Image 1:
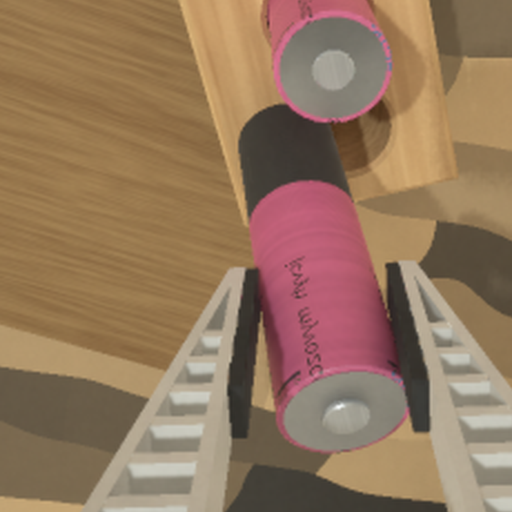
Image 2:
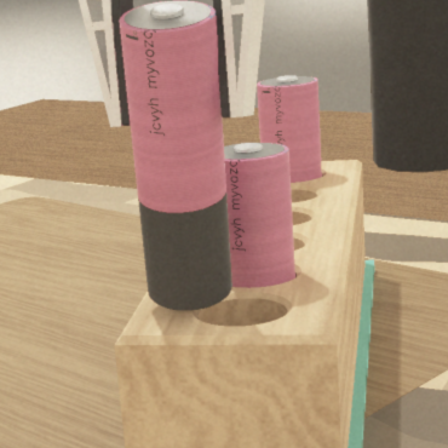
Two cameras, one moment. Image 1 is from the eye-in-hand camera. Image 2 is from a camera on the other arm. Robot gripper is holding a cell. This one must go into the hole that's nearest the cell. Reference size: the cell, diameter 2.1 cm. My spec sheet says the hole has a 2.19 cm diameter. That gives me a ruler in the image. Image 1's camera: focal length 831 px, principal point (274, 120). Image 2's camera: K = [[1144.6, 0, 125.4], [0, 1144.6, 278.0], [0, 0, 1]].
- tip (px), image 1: (285, 141)
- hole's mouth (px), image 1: (343, 131)
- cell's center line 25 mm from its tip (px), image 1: (301, 216)
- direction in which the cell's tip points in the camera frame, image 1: [-0.12, -0.56, 0.82]
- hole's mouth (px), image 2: (242, 308)
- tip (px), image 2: (190, 289)
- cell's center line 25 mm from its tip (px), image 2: (182, 199)
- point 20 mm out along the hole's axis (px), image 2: (237, 230)
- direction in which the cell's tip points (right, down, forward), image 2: [0.10, 0.86, 0.50]
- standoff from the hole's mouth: 4.3 mm
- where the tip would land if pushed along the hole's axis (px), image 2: (191, 305)
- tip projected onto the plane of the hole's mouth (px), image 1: (284, 133)
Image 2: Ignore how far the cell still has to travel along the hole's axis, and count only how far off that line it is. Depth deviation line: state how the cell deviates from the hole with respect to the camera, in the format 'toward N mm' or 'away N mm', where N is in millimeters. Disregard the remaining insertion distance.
away 4.9 mm
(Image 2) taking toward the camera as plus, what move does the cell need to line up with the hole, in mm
+4.9 mm
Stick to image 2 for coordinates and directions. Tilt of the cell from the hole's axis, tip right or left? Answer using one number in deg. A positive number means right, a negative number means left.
-0.2
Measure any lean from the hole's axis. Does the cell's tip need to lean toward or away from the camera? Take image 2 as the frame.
It needs to lean toward the camera.
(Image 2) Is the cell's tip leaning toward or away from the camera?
It's leaning away from the camera.
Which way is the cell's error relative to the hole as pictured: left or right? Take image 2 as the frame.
Left
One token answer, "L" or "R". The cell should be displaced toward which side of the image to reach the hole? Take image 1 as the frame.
R
